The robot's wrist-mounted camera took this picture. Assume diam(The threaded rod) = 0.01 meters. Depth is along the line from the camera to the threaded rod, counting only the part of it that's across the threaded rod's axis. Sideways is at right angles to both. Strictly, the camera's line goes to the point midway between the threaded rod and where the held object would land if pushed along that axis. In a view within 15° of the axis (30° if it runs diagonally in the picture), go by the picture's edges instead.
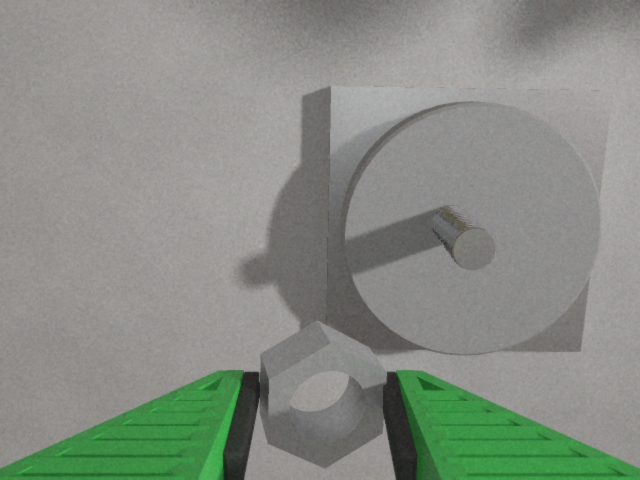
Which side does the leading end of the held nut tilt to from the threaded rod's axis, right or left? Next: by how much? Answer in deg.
left, 12 degrees

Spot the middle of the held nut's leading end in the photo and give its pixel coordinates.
(314, 378)

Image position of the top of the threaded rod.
(474, 249)

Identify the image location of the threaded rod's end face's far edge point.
(481, 269)

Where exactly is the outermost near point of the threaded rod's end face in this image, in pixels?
(467, 229)

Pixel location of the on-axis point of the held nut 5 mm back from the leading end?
(321, 395)

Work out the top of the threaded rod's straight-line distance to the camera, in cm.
14.0 cm

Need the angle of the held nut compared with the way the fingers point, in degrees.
13 degrees

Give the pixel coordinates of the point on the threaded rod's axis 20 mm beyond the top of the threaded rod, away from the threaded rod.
(500, 277)

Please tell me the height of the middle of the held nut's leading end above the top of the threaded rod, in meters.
0.047 m

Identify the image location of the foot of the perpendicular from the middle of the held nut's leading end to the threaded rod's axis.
(551, 333)

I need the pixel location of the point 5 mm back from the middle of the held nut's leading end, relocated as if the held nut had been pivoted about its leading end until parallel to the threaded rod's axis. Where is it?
(313, 395)

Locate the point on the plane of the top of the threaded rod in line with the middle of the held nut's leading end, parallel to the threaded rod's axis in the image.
(316, 281)

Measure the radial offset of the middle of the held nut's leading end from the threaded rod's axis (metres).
0.035 m
